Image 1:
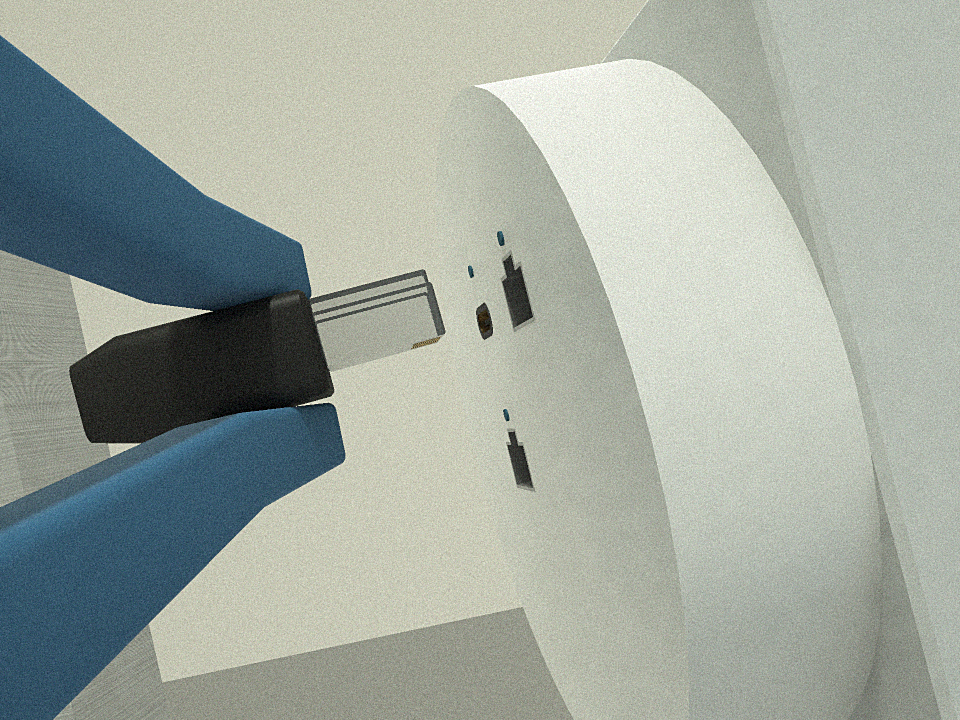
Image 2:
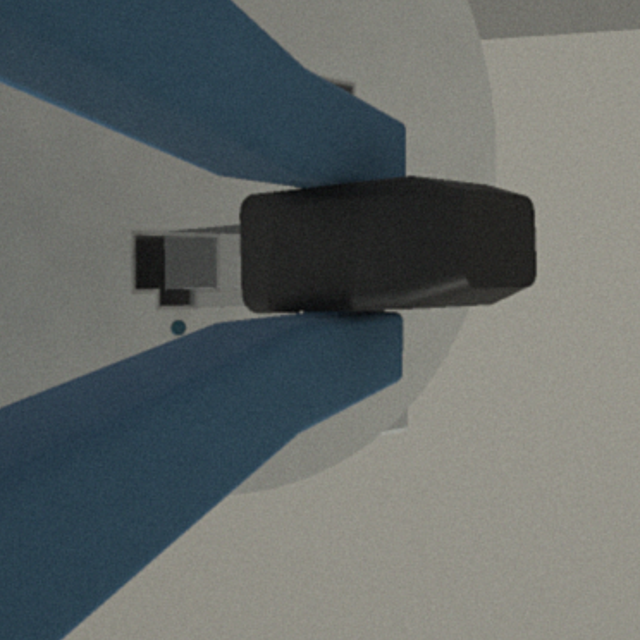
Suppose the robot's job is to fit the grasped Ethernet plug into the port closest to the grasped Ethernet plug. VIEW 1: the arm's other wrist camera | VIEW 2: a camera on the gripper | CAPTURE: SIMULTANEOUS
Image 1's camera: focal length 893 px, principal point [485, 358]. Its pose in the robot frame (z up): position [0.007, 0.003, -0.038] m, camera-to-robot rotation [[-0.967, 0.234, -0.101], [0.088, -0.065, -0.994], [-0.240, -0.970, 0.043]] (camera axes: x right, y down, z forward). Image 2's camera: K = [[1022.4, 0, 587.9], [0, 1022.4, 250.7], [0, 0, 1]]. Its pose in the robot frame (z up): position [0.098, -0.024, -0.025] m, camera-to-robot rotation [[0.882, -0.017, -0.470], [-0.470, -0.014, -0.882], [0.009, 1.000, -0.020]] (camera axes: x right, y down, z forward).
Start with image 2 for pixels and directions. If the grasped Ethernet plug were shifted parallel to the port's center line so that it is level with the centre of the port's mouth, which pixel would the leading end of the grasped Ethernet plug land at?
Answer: [145, 262]
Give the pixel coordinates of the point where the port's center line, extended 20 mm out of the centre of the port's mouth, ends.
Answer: [281, 260]
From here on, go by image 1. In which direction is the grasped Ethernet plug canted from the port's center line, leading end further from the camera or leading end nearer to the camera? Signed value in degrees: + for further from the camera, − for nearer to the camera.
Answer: -3
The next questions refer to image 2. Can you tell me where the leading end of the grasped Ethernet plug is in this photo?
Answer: [205, 260]
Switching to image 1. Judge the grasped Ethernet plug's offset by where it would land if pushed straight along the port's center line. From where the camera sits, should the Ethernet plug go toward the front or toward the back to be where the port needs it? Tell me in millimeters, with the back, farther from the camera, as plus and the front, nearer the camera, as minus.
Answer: +4.4 mm
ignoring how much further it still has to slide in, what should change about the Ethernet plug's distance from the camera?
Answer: make it farther
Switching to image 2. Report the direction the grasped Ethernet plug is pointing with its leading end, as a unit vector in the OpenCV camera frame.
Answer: [-0.86, 0.05, 0.50]
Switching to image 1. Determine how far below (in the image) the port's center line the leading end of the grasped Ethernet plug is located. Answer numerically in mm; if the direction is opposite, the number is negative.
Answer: -0.4
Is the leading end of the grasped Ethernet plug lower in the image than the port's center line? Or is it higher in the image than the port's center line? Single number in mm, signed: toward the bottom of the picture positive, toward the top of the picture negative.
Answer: -0.4
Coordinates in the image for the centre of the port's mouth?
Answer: [517, 298]
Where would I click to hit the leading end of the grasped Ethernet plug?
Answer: [435, 313]
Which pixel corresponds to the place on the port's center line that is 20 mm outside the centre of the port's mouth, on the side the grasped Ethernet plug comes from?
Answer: [371, 331]
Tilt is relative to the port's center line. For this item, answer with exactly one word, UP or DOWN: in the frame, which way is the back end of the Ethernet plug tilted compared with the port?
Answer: DOWN
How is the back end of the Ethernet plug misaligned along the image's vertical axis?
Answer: Tilted down
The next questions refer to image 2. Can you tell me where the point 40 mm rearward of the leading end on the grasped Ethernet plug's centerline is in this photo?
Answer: [478, 241]
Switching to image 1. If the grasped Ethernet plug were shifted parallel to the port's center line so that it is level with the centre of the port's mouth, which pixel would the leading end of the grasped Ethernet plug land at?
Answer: [524, 293]
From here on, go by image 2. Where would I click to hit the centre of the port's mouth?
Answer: [177, 262]
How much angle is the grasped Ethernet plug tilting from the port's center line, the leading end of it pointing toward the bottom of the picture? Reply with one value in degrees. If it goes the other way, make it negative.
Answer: 2
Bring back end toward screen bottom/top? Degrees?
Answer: Toward screen bottom, 2°
